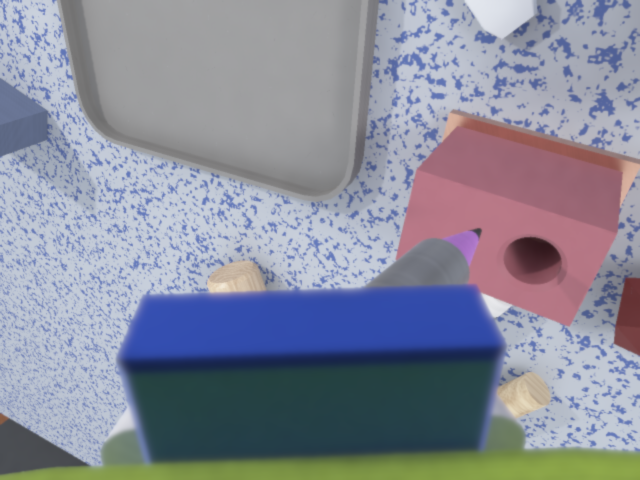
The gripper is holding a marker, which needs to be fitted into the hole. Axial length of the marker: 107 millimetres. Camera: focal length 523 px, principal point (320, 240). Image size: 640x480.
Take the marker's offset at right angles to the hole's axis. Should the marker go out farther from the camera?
Yes
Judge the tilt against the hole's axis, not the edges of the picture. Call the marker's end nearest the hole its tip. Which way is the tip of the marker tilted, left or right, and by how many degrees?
Right, 9 degrees
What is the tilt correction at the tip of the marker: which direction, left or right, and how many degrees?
Left, 9°
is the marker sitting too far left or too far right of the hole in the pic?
too far left
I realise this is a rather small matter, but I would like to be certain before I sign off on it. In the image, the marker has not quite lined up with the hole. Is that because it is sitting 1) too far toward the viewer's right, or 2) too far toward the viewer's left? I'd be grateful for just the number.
2
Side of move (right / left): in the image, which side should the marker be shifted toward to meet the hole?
Right
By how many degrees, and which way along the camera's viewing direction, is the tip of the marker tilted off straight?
3° away from the camera
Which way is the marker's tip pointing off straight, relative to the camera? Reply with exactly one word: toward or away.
away
